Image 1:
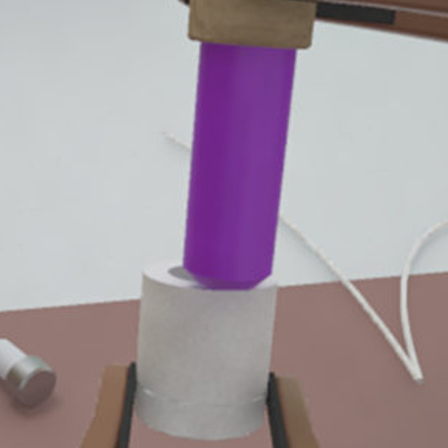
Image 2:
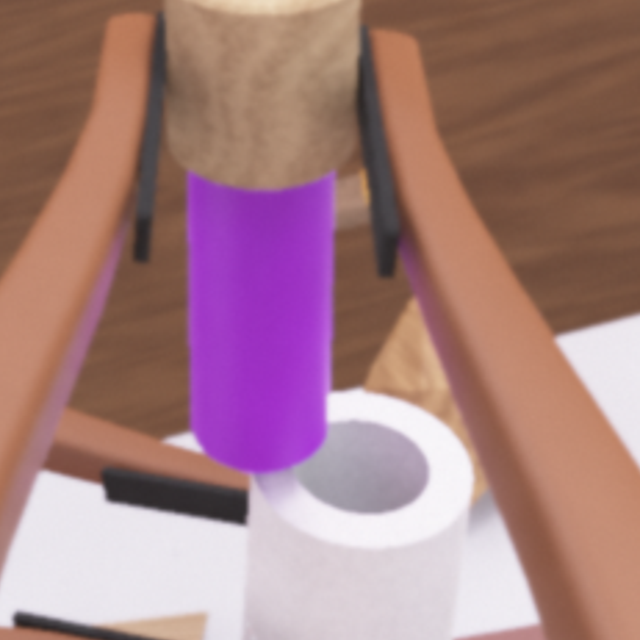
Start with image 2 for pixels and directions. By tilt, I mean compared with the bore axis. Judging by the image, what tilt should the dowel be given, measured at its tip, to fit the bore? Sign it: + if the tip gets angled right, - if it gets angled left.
-2.5°
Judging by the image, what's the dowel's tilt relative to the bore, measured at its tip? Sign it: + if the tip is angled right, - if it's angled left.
2.5°
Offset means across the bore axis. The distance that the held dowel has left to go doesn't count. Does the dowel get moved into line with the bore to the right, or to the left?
right
